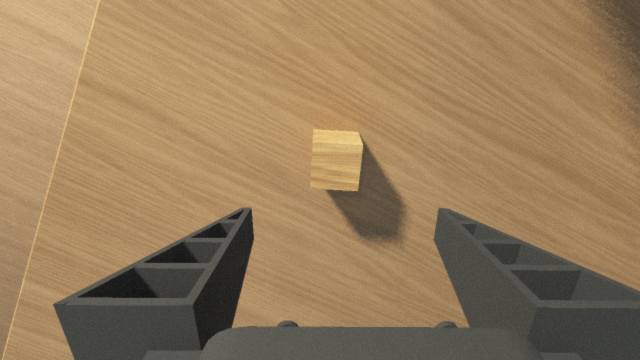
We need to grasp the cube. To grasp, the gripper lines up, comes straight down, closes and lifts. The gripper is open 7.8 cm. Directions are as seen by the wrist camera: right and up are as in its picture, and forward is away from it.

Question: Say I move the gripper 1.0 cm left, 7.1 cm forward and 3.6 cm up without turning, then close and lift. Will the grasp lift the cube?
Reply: Yes.

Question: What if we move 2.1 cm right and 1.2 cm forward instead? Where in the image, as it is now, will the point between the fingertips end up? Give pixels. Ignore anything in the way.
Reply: [387, 220]

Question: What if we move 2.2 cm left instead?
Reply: [293, 223]

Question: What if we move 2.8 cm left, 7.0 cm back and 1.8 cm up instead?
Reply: [242, 183]

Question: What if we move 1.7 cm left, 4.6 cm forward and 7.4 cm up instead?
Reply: [308, 81]

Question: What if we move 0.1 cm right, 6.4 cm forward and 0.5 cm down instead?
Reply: [337, 218]

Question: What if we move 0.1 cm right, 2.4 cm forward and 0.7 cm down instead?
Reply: [342, 231]

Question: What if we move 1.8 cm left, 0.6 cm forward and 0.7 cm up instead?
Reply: [301, 206]
